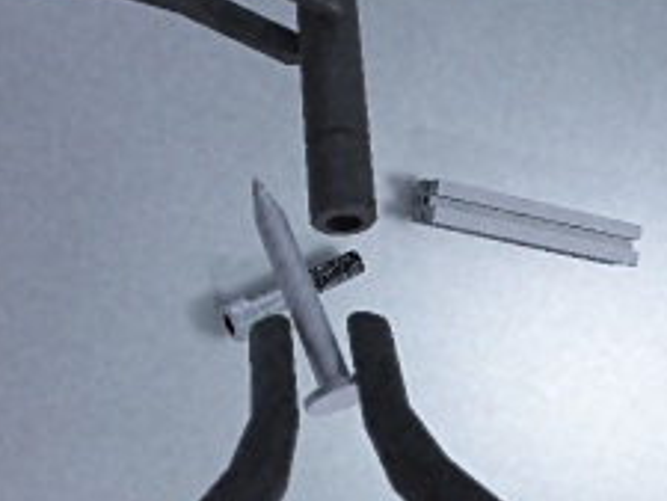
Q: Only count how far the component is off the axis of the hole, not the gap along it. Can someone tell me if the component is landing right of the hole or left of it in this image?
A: It's landing left of it.
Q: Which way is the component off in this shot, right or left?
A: It's off to the left.
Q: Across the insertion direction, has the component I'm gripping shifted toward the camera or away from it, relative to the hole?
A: It has shifted toward the camera.
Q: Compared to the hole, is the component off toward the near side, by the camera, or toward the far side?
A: Toward the near side, 14 mm.
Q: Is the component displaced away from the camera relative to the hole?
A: No
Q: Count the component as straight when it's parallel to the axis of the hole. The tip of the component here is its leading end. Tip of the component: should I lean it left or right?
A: Right.
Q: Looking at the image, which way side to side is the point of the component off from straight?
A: Left
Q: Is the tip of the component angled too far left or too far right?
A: Too far left
